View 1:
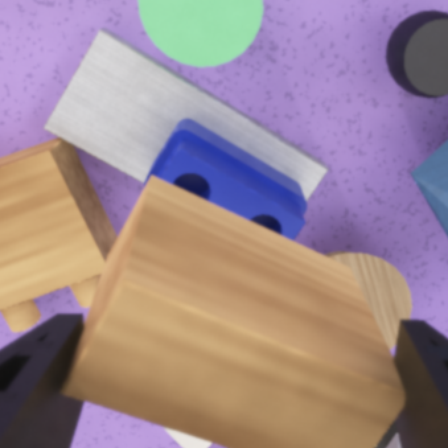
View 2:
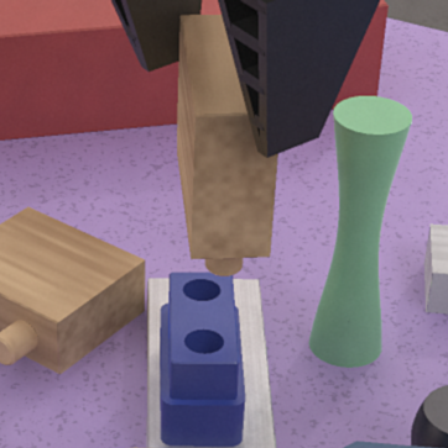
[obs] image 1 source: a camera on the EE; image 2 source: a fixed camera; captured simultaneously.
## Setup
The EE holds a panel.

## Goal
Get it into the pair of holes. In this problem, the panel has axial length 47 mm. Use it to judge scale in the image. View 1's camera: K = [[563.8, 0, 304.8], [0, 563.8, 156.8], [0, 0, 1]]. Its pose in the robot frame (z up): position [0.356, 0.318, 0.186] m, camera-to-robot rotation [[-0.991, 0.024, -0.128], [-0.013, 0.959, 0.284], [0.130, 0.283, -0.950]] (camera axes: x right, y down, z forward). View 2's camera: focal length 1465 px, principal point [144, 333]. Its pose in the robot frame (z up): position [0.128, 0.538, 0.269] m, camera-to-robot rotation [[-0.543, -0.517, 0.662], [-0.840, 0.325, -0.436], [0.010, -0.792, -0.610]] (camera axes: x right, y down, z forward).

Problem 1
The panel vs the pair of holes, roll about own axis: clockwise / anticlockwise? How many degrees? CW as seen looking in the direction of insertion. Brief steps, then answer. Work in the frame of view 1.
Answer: Across its leading end, its midline runs from [167, 207] to [291, 263]
Matched to the pair of holes, that would run from [169, 204] to [289, 267]
So it's rolled about 3° anticlockwise
Answer: 3° anticlockwise
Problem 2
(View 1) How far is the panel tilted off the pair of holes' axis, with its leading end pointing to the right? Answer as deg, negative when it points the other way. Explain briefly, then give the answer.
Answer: Leading end at [232, 236]
30 mm back along its center line: [239, 320]
If it were straight, that would be at [233, 316]
The difference has a component of 6.7 px to the right
At about 6.37 px/mm, that's 6.7 / 6.37 = 1.1 mm
Its rear end leans asin(1.1 / 30) = 2° that way, so its leading end points to the left
Answer: -2
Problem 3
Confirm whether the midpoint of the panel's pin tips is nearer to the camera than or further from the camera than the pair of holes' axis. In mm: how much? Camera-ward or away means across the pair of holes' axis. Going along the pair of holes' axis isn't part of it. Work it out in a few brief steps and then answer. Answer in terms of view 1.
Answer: View 1: leading end at [232, 236], pair of holes at [227, 212]
View 2: leading end at [219, 239], pair of holes at [202, 315]
Let g be the gap along the axis, d the offset away from view 1's camera, and s the offset to the right in view 1
s ≈ 0.9 mm
In view 1 it looks 5.1 mm out along the axis: 0.37 g + 0.93 d - 0.01 s = 5.1
In view 2 it looks 17.8 mm out along the axis: 0.8 g - 0.34 d - 0.49 s = 17.8
Solving: g = 21.5 mm, d = -3.1 mm
Answer: 3.1 mm nearer
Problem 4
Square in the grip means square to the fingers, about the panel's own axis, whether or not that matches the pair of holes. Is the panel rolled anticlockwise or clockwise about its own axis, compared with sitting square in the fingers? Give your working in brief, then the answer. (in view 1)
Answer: Across its leading end, its midline runs from [167, 207] to [291, 263]
Square in the fingers, that would run from [160, 237] to [300, 236]
So it's rolled about 27° clockwise
Answer: Clockwise
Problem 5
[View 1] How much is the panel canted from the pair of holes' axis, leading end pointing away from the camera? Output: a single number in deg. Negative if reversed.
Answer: -2
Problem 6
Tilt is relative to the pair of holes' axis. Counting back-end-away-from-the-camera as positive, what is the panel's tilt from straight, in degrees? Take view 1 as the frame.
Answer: 2 degrees
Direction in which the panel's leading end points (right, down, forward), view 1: [-0.16, -0.31, 0.94]
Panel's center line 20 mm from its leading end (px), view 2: [223, 167]
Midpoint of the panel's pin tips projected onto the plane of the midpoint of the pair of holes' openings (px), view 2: [215, 313]
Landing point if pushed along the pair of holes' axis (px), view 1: [231, 200]
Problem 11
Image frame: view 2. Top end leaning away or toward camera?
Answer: toward
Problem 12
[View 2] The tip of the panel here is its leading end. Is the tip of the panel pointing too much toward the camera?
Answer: No
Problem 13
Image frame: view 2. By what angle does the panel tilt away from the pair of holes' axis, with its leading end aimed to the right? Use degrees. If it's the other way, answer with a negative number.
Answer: 0
